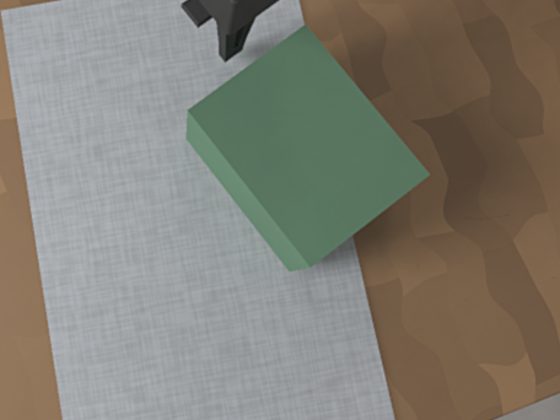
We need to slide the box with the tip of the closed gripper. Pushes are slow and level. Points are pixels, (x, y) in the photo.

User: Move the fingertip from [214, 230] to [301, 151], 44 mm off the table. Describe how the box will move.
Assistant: It slides along with almost no turn.
